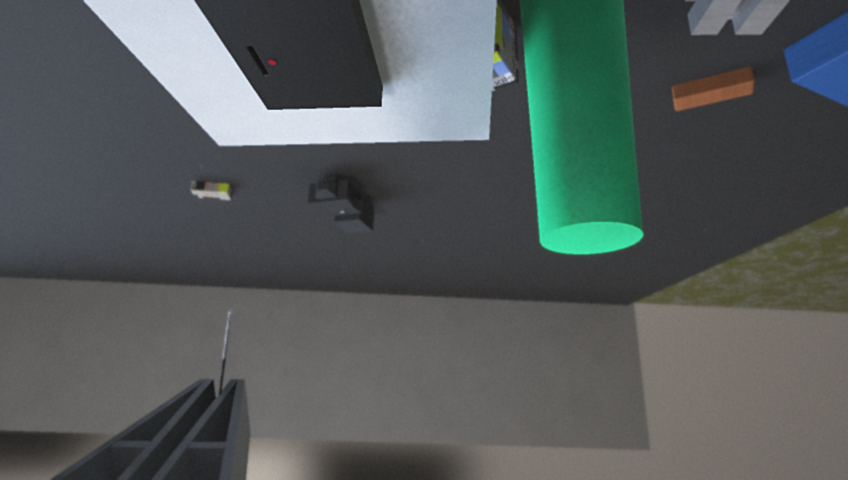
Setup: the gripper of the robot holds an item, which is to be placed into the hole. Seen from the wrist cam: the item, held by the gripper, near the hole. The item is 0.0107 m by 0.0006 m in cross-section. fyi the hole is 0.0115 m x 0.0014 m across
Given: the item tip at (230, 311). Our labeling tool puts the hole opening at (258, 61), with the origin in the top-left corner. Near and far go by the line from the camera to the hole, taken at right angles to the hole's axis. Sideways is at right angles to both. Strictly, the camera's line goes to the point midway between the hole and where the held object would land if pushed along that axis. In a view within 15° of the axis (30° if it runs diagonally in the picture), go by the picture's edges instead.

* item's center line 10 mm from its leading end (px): (224, 358)
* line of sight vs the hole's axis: 54 deg
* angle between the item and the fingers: 60 deg
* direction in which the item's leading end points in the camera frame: [0.03, -0.96, 0.27]
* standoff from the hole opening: 67 mm
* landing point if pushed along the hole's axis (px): (270, 54)
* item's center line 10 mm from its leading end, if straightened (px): (223, 358)
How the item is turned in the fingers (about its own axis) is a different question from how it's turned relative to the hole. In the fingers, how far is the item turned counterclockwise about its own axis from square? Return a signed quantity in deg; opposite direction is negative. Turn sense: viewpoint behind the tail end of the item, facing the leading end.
-23
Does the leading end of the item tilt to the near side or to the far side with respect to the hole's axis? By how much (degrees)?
3 deg to the near side
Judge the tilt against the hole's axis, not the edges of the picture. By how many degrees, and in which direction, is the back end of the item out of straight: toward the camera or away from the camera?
3°, away from the camera
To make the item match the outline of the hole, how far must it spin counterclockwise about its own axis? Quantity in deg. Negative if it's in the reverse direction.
+28
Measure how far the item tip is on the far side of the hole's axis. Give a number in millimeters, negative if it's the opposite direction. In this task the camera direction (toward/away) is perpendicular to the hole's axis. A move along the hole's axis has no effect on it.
-4
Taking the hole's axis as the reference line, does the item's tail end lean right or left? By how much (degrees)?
1 deg right
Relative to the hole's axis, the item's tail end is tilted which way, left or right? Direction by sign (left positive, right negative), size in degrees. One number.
-1
